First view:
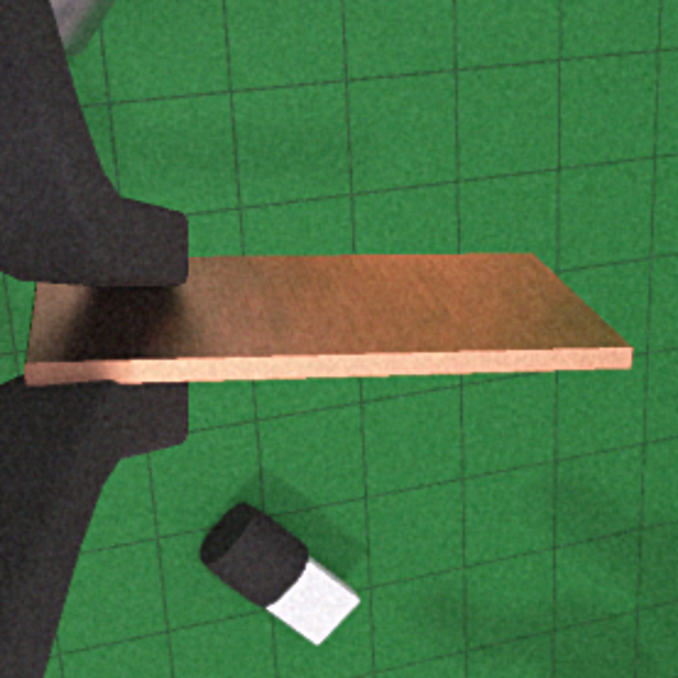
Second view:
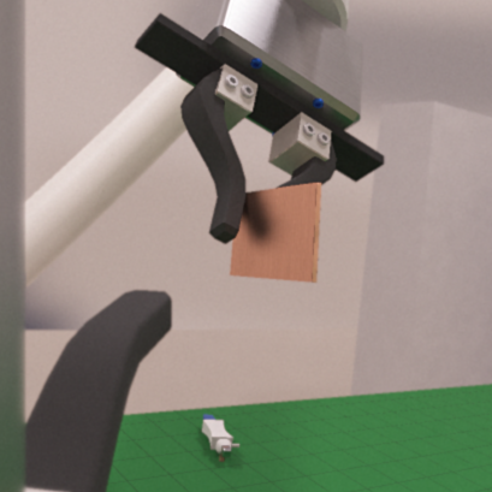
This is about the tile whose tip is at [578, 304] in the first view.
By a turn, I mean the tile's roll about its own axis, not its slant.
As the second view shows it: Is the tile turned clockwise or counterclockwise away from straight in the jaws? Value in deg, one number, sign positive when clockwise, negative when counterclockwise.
-19.6

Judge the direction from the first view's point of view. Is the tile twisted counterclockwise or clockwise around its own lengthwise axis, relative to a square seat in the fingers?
Clockwise
